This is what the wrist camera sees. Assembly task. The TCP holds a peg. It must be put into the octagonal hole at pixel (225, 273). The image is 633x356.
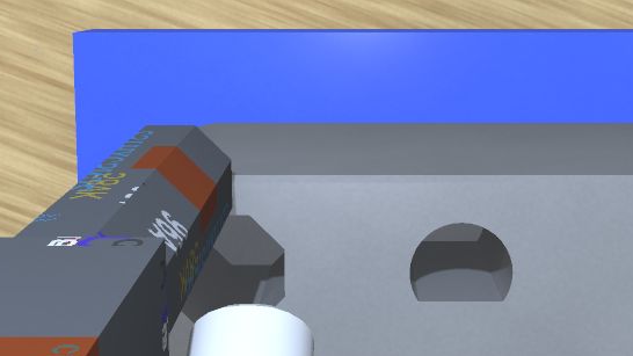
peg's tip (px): [172, 183]
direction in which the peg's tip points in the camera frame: [0.00, -0.15, 0.99]
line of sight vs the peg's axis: 18°
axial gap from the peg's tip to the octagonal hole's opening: 1.4 mm
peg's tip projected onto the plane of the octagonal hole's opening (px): [174, 181]
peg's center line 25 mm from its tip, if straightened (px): [135, 223]

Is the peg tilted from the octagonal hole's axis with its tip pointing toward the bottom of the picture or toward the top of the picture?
up

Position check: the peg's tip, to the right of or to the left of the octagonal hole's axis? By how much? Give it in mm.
left, 8.0 mm

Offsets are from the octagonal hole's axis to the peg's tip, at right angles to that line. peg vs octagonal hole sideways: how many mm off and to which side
8.0 mm, left

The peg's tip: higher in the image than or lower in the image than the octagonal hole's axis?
higher

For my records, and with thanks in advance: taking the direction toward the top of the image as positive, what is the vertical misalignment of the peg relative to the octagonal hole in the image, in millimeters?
+15.2 mm
